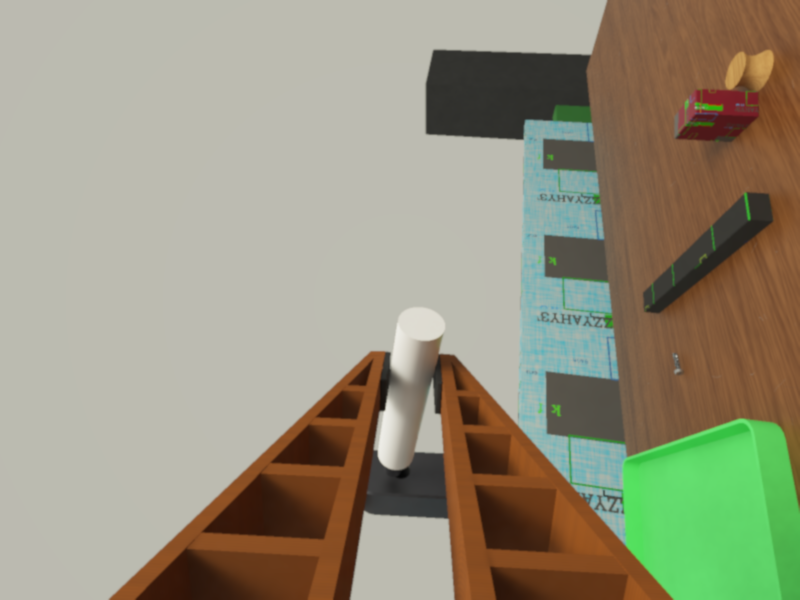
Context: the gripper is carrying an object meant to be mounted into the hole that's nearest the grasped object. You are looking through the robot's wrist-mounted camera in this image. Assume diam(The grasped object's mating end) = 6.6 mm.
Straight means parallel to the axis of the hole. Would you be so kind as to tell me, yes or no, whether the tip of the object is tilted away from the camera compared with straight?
Yes

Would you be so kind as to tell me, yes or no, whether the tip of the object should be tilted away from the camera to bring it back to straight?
No

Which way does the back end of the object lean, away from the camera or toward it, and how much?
Toward the camera, 3 degrees.

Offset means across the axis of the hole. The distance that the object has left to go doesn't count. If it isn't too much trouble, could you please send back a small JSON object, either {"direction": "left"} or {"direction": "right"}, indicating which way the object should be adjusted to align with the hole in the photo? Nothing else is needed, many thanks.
{"direction": "right"}

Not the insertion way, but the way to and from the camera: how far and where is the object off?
2.8 mm too close to the camera

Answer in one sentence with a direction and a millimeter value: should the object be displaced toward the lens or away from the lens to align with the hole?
It should be displaced 2.8 mm away from the lens.

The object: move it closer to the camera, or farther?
Farther

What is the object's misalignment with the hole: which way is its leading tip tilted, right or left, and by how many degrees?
Left, 6 degrees

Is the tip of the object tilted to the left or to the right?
The tip is tilted to the left.
